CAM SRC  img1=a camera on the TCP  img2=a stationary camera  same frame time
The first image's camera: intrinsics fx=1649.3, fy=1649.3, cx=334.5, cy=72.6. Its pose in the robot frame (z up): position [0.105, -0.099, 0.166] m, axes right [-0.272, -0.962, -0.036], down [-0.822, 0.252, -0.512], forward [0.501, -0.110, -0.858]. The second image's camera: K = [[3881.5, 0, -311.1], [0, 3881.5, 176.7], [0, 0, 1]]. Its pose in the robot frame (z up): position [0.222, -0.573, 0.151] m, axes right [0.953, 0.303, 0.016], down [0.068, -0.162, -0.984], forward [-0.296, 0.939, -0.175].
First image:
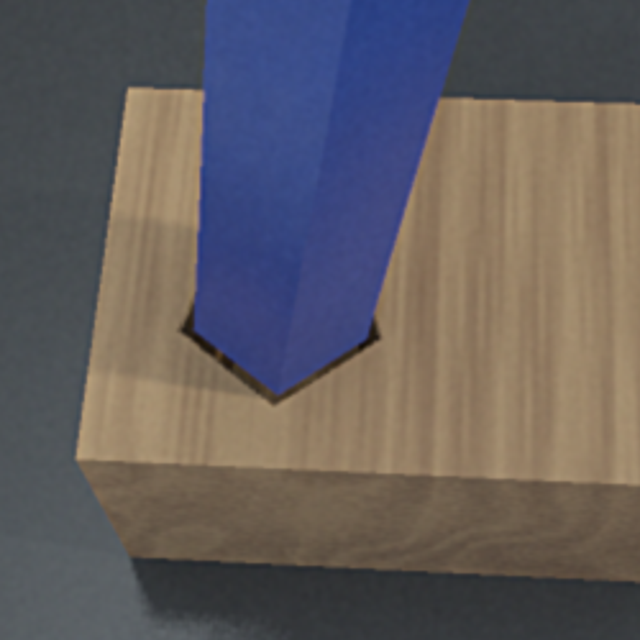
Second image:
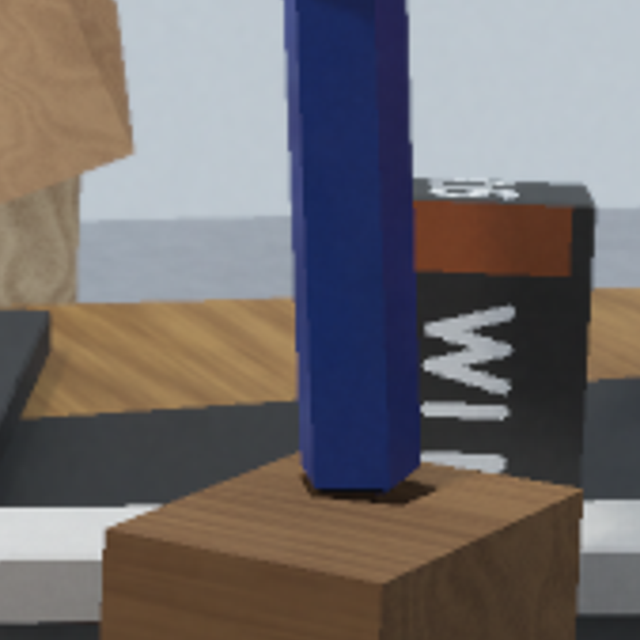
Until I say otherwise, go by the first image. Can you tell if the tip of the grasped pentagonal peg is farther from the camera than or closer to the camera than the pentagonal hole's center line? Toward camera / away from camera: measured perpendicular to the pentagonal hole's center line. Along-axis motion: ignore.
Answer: Closer
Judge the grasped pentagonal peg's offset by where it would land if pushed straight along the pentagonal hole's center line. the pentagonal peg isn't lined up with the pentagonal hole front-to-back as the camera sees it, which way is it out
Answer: forward, toward the camera
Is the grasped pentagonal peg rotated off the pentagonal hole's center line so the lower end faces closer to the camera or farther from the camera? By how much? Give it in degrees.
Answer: 2.8 deg farther
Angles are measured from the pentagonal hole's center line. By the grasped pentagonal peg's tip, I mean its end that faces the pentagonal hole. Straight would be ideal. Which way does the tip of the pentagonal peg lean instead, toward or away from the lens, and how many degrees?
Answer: Away from the lens, 2.8°
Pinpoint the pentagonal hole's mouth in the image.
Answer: (281, 303)
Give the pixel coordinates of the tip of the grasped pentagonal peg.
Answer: (280, 311)
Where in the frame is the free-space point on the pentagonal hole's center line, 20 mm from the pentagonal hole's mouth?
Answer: (265, 202)
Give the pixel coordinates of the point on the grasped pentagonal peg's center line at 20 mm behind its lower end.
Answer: (296, 217)
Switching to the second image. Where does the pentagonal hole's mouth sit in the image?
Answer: (366, 486)
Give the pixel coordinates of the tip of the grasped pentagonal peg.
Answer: (358, 477)
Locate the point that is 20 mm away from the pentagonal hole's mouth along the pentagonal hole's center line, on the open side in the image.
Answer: (374, 327)
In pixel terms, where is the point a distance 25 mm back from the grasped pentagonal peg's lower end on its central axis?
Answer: (351, 283)
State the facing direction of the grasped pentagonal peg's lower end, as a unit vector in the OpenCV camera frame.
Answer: [0.08, 0.96, 0.26]
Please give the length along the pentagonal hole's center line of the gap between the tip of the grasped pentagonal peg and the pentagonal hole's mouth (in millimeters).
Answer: 1.0
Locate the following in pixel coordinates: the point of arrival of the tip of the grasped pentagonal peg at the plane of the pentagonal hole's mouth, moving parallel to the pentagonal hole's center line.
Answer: (357, 485)
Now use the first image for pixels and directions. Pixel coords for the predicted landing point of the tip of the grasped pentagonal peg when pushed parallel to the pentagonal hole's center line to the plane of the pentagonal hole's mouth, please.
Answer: (281, 315)
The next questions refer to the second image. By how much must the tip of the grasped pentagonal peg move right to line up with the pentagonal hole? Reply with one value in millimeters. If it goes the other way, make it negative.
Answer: 1.0
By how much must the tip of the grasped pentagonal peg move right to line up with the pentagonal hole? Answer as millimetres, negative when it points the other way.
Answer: 1.0
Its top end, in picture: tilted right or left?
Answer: left
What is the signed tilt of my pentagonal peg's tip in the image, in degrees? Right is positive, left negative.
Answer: 4.3°
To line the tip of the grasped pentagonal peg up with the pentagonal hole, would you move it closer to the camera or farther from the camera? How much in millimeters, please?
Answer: 0.4 mm closer
